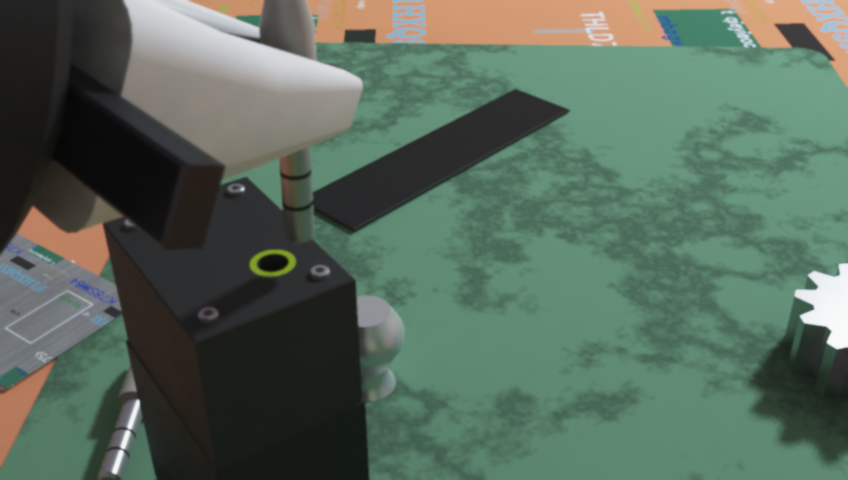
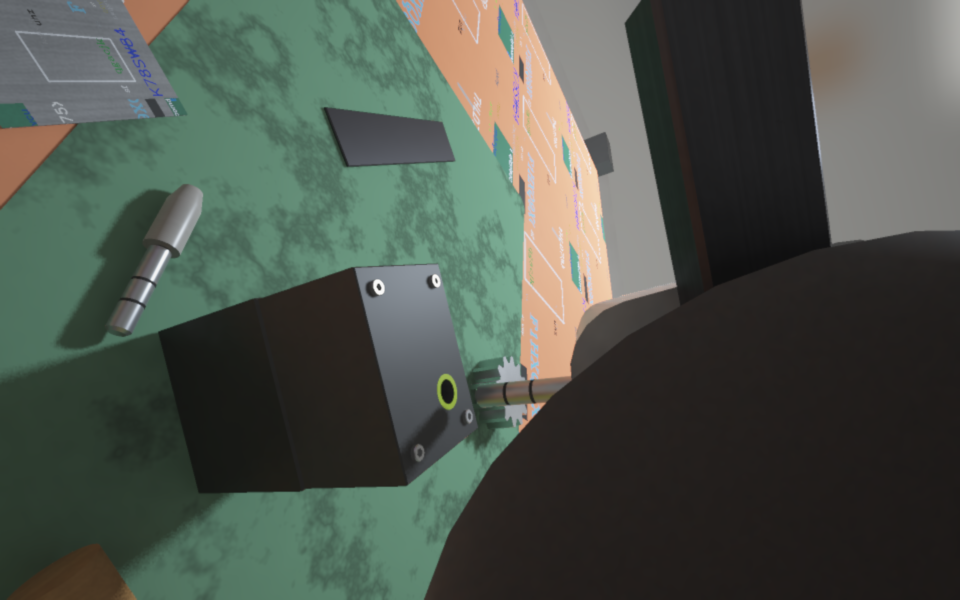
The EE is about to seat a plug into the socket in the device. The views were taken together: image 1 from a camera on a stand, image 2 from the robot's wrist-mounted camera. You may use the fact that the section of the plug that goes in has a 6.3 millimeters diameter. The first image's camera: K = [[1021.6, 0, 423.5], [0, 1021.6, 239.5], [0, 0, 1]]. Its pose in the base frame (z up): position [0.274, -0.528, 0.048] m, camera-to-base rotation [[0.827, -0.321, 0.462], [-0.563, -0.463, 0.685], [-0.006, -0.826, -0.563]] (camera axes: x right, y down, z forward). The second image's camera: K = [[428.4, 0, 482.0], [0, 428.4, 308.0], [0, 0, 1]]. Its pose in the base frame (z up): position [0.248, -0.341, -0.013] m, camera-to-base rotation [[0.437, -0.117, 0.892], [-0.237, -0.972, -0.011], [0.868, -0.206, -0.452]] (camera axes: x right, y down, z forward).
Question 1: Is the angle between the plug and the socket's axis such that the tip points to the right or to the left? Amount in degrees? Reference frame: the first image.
left, 1°
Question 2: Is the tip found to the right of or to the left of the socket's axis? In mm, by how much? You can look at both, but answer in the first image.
right, 6.2 mm
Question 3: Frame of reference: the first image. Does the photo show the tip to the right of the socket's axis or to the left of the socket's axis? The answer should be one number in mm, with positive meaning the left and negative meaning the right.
-6.2
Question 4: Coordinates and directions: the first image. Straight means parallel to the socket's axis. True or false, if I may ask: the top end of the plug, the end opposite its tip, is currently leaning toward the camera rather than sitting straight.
True
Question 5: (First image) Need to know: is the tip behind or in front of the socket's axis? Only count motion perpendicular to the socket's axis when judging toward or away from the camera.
in front
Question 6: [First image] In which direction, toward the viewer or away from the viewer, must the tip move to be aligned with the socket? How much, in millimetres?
away, 1.2 mm
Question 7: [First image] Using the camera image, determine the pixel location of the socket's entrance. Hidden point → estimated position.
(272, 263)
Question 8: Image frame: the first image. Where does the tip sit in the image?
(299, 238)
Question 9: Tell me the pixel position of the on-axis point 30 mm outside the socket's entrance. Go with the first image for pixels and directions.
(259, 139)
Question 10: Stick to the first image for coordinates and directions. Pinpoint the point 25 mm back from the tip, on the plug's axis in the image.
(293, 135)
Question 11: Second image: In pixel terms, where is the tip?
(478, 396)
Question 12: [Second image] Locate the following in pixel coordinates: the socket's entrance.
(447, 391)
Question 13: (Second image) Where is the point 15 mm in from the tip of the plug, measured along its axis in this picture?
(527, 392)
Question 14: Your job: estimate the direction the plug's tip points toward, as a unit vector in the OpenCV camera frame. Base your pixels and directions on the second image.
[-0.88, 0.17, 0.45]
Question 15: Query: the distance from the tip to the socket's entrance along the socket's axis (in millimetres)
6.5 mm
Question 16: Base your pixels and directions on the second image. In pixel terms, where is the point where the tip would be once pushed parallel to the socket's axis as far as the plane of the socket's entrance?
(459, 398)
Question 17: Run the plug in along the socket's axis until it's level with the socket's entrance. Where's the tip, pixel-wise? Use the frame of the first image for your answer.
(302, 263)
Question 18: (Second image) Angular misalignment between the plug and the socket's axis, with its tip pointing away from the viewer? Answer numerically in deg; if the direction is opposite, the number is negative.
-1
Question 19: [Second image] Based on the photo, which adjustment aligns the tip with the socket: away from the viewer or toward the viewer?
toward
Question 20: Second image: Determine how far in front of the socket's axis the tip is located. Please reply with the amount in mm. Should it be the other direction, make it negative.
-5.8
